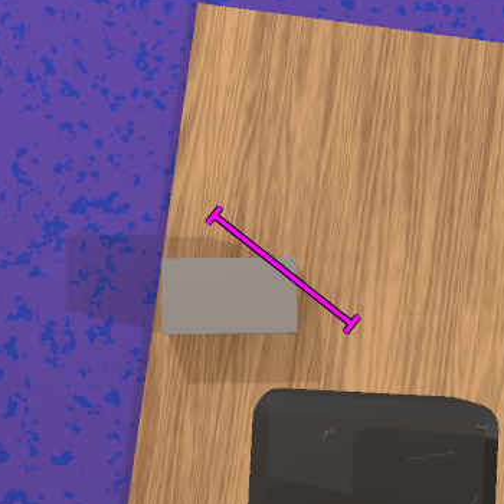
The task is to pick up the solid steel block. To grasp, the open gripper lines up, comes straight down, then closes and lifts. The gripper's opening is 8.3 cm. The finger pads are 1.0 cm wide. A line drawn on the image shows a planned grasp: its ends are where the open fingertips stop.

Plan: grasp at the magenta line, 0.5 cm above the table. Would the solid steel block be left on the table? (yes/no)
yes
